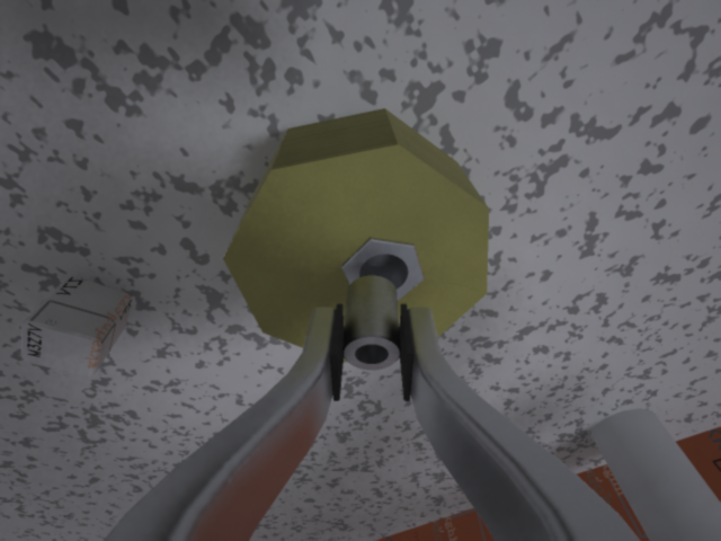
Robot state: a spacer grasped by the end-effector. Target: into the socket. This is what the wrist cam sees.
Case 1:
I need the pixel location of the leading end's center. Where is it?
(371, 294)
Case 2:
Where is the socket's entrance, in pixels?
(383, 274)
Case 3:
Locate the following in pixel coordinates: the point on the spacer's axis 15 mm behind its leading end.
(371, 332)
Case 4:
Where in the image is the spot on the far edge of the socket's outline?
(385, 292)
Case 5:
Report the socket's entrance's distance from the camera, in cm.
11.9 cm
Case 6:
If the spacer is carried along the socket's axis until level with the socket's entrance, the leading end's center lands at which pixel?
(370, 276)
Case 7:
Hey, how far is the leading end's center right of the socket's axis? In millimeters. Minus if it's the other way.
-4.6
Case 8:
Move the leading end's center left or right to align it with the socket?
Right
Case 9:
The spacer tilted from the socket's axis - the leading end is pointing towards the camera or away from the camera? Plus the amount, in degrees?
Towards, 4°
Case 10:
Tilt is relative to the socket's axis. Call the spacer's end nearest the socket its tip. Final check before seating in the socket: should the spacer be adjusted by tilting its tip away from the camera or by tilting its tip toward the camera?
It should be adjusted by tilting its tip 4° away from the camera.
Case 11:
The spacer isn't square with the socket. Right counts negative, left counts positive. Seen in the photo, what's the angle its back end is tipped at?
4°
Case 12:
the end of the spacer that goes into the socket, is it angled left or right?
right
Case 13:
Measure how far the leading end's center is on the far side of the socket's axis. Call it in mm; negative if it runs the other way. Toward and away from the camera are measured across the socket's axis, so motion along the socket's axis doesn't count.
+0.3
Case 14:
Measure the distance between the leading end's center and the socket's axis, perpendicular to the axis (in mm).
4.6 mm
